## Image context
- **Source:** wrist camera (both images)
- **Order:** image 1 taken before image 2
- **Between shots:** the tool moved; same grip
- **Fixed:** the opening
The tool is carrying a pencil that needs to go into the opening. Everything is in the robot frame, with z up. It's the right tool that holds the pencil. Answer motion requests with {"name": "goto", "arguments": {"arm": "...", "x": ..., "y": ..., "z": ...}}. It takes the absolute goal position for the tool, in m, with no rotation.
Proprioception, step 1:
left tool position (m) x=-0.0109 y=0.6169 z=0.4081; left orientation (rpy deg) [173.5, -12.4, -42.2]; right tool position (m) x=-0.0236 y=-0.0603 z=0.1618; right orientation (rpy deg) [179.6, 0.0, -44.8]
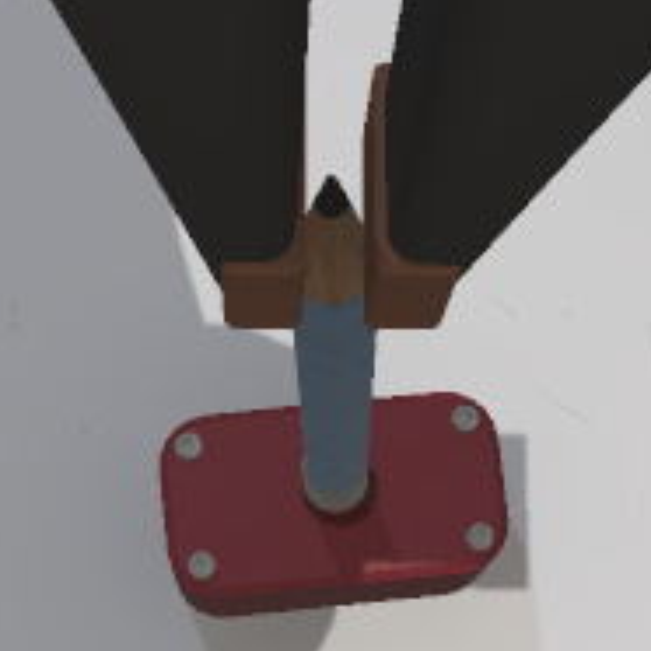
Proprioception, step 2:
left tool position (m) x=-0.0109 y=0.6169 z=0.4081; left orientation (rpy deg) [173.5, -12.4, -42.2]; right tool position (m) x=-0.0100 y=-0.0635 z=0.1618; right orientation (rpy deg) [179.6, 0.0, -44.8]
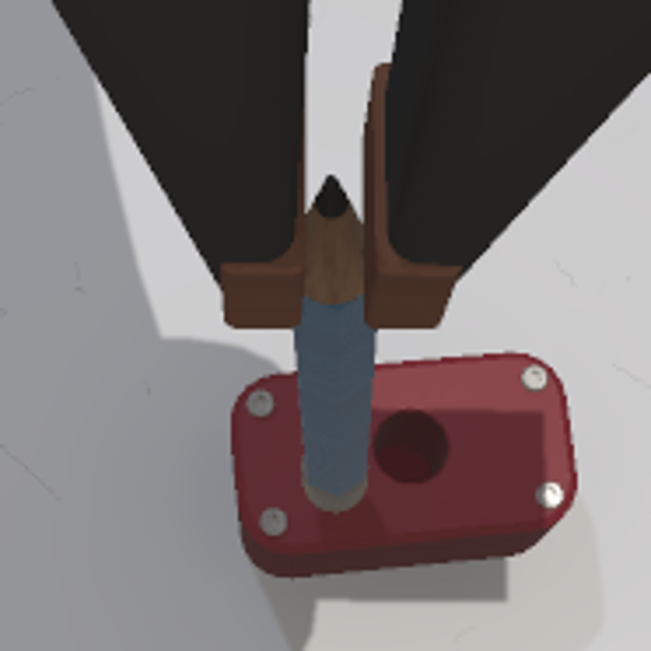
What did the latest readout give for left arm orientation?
[173.5, -12.4, -42.2]
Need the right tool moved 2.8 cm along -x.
{"name": "goto", "arguments": {"arm": "right", "x": -0.0380, "y": -0.0635, "z": 0.1618}}
